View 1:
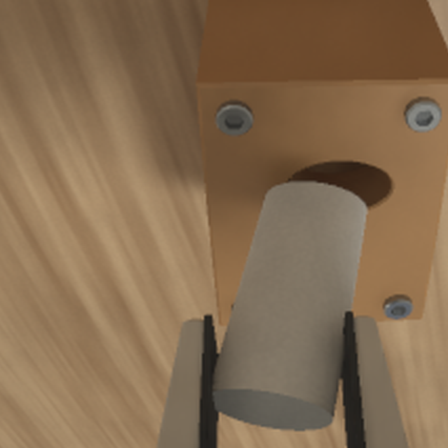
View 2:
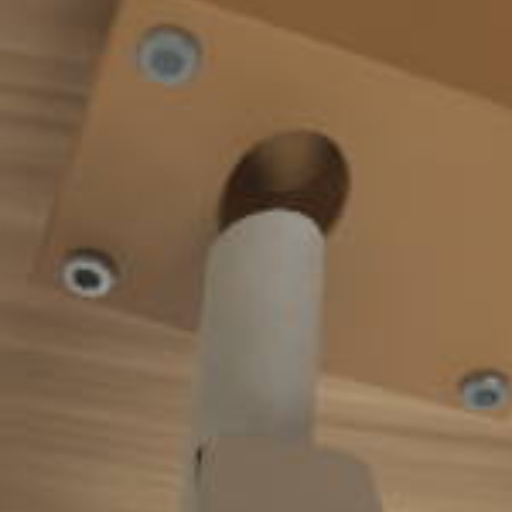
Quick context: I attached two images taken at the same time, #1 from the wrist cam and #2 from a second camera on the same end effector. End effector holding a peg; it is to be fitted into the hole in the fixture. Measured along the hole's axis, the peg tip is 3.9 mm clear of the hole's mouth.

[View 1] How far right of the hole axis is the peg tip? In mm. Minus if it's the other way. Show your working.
Tip at (315, 205), hole at (339, 189)
Gap along the axis ≈ 3.9 mm
Pushed straight in, it lands at (314, 189)
Its miss has a component of 25.0 px left
Scale that way ≈ 6.18 px/mm
Offset = 25.0 / 6.18 = 4.0 mm
=> -4.0
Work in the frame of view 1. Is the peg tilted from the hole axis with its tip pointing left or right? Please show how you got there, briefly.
Tip at (315, 205)
30 mm back along its center line: (279, 365)
If it were straight, that would be at (328, 357)
The difference has a component of 50.2 px left
At about 7.72 px/mm, that's 50.2 / 7.72 = 6.5 mm
Its tail end leans asin(6.5 / 30) = 13° that way, so its tip points right
=> right
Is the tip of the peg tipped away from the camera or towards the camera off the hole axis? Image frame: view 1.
towards
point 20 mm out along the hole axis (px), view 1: (350, 279)
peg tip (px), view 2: (264, 258)
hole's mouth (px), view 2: (283, 201)
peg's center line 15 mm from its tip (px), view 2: (252, 401)
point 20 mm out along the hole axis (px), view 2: (265, 361)
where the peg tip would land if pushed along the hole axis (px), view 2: (268, 230)
